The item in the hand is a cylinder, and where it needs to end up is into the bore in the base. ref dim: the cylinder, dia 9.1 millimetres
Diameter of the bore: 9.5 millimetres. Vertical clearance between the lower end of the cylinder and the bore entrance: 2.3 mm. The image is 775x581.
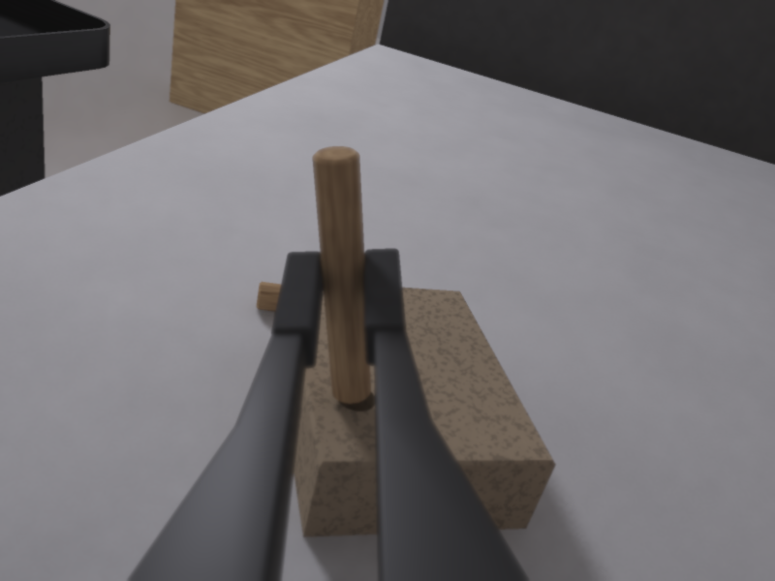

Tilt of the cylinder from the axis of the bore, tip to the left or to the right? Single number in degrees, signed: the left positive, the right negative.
-14
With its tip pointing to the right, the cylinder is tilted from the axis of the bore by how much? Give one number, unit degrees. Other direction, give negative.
14
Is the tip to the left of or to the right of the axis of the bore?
Left
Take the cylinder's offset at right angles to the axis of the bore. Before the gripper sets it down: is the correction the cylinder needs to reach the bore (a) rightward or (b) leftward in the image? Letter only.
a
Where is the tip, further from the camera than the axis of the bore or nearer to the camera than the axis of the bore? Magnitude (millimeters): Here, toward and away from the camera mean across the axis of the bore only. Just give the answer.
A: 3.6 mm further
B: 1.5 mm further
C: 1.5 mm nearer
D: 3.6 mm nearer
C
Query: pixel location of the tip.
(351, 393)
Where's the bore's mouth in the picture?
(356, 397)
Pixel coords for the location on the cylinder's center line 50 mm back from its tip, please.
(338, 191)
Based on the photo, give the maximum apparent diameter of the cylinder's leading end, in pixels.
33 px
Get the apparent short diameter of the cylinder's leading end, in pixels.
20 px
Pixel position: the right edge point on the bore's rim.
(375, 402)
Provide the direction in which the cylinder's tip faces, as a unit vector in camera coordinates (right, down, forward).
[0.03, 0.86, 0.50]
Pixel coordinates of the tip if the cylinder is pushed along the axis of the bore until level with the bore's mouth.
(349, 400)
